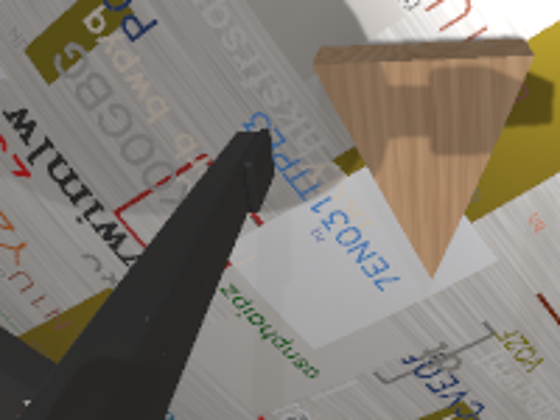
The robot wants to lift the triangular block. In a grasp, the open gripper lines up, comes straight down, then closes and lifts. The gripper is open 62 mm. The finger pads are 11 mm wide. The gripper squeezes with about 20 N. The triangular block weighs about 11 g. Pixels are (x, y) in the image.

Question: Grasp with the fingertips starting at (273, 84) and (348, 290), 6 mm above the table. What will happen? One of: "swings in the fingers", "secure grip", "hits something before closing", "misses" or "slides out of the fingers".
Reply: misses
